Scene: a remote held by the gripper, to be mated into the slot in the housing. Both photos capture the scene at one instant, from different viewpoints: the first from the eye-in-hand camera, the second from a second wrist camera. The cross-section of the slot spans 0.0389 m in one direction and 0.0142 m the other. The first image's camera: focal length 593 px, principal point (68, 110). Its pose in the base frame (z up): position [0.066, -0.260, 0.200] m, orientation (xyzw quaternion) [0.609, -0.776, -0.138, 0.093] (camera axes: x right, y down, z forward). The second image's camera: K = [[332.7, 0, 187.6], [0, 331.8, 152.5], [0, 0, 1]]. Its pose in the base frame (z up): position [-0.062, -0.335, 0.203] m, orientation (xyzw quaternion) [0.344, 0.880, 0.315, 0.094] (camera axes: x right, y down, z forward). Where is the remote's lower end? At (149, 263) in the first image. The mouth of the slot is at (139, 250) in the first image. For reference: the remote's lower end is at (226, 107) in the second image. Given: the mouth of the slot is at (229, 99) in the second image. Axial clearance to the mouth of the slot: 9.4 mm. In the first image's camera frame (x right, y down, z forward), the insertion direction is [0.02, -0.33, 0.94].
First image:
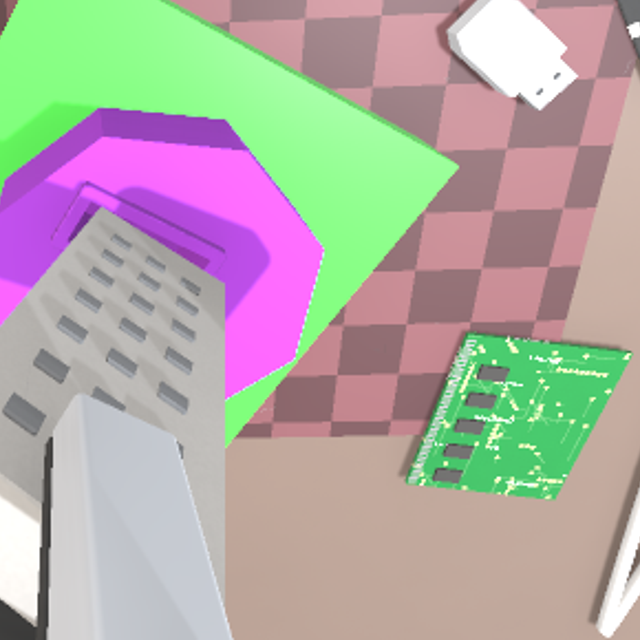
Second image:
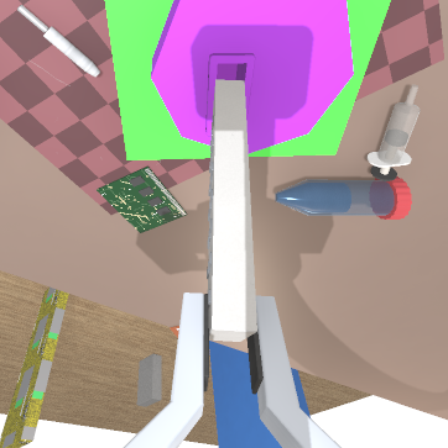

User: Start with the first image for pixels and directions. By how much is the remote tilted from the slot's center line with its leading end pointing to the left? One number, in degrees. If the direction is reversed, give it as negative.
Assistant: -10
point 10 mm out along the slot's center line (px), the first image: (142, 271)
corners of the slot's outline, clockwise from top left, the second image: (217, 63), (247, 63), (238, 130), (213, 130)

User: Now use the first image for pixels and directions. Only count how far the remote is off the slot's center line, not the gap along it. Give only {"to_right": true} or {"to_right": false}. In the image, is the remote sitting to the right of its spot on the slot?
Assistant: {"to_right": true}

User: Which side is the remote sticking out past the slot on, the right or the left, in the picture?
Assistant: right
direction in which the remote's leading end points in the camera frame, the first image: [0.25, -0.08, 0.96]
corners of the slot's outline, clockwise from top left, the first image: (90, 201), (210, 260), (184, 297), (66, 241)
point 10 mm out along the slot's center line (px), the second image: (232, 109)
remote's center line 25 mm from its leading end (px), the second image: (226, 149)
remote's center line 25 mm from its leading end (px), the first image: (136, 299)

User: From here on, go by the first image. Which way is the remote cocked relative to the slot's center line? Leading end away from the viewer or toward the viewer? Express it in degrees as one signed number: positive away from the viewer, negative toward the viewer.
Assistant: +16

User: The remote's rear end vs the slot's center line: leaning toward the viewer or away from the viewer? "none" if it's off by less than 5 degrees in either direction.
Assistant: toward

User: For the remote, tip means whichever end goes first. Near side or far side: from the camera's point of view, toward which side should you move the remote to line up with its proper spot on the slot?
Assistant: Far side

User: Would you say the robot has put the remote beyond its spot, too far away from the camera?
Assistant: No
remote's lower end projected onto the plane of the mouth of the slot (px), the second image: (223, 98)

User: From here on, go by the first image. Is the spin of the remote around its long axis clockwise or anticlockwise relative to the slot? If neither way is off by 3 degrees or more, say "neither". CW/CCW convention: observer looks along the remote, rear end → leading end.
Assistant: neither
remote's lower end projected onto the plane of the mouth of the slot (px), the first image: (146, 244)
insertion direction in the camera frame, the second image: [-0.05, -0.62, 0.78]

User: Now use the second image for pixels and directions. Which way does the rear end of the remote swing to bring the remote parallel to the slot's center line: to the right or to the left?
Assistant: right

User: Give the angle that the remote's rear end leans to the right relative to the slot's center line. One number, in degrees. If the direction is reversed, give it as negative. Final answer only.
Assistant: -11
